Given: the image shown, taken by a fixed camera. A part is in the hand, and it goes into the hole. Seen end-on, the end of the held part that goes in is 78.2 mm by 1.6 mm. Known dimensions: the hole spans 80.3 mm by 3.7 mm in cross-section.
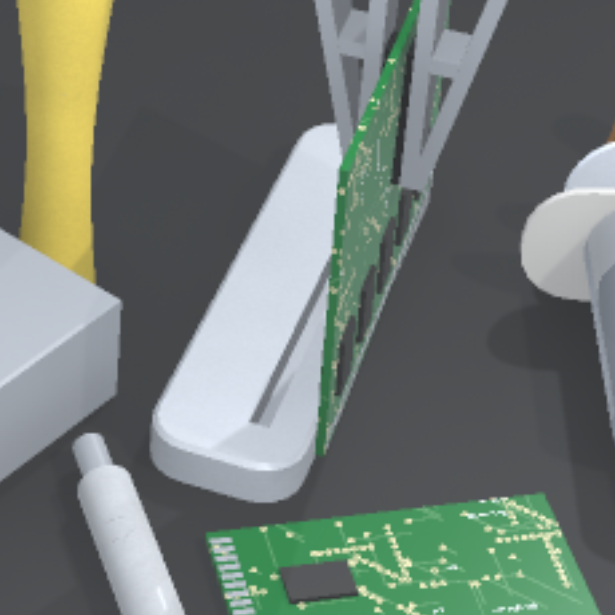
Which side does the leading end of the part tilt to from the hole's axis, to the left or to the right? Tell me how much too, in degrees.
1.4 degrees right
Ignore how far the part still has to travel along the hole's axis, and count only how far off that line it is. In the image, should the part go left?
Yes
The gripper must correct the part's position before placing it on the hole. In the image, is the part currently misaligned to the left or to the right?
To the right
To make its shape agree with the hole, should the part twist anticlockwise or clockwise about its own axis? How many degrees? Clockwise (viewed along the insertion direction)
1.8 degrees clockwise
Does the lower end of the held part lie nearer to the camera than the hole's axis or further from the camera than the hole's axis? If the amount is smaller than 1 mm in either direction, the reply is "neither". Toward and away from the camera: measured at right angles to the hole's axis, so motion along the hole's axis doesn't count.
nearer
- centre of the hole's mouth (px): x=326, y=286
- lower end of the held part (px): x=376, y=312
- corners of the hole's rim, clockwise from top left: x=375, y=162, x=393, y=166, x=269, y=427, x=249, y=422
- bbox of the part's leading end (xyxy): [317, 191, 427, 450]
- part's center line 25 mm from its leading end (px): x=387, y=200
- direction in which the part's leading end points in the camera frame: [-0.02, 0.82, 0.57]
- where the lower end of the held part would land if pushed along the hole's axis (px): x=372, y=339
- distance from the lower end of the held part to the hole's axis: 16.3 mm
